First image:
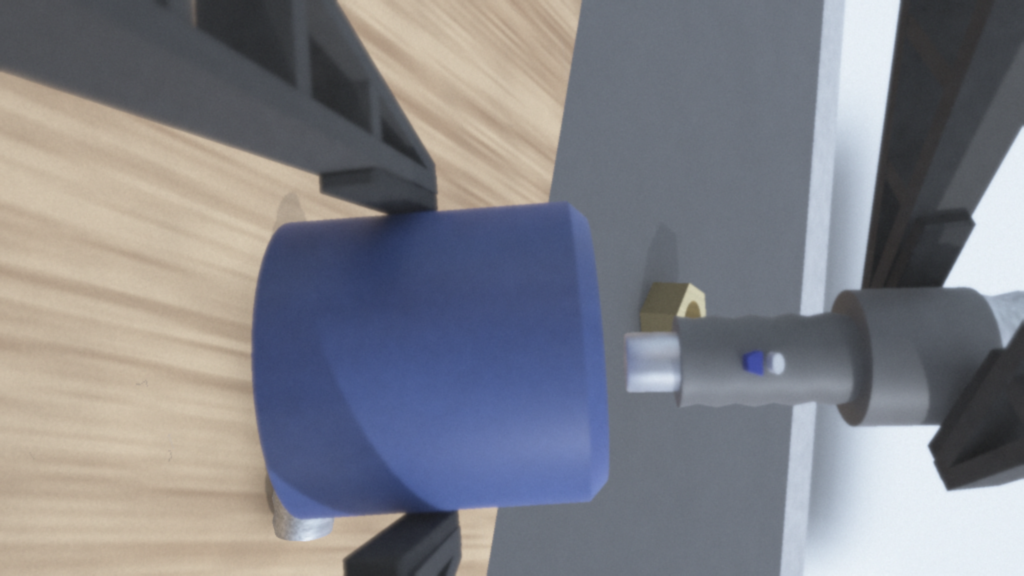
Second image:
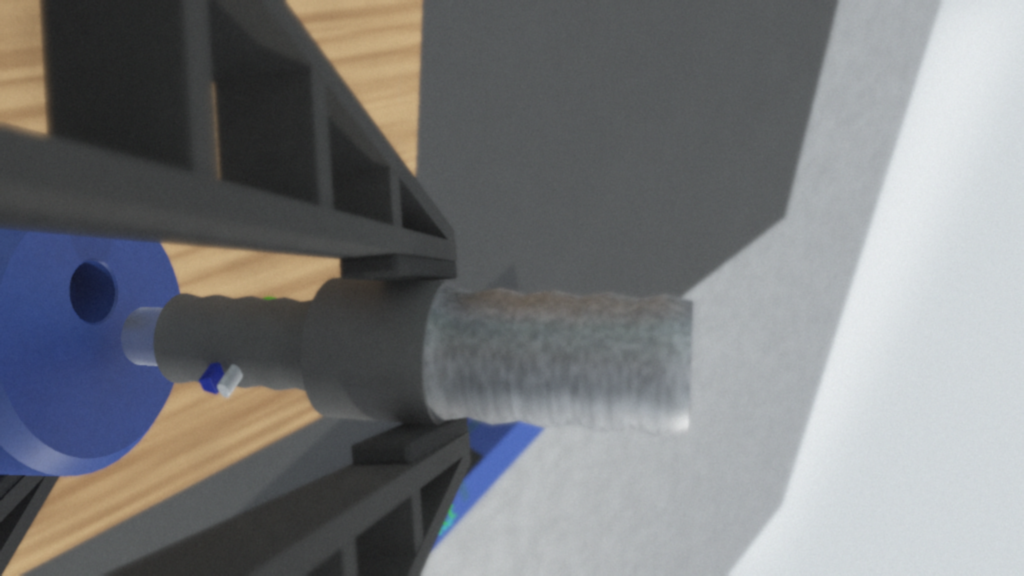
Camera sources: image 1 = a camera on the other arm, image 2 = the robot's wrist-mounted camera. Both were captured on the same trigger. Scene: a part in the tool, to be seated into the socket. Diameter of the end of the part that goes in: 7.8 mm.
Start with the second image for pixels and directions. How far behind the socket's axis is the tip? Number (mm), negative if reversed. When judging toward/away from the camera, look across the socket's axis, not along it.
3.7
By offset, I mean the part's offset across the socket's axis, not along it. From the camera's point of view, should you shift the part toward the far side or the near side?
The near side
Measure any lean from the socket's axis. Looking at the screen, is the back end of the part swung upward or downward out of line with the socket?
downward
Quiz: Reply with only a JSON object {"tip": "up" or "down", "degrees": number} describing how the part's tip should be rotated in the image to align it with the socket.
{"tip": "down", "degrees": 4}
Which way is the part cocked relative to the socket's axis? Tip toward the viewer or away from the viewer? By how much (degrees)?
0°
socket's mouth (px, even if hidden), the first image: (591, 311)
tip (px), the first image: (625, 362)
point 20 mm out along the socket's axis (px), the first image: (741, 301)
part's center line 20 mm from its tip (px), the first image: (780, 359)
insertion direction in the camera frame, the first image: [-1.00, 0.07, 0.03]
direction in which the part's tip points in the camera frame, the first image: [-1.00, 0.03, 0.08]
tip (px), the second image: (140, 335)
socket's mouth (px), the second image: (94, 291)
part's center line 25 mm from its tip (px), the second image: (309, 345)
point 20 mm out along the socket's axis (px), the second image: (230, 287)
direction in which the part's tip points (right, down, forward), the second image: [-0.97, -0.03, 0.24]
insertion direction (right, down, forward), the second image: [-0.97, 0.03, 0.23]
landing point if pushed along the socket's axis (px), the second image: (115, 336)
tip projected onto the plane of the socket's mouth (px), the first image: (595, 364)
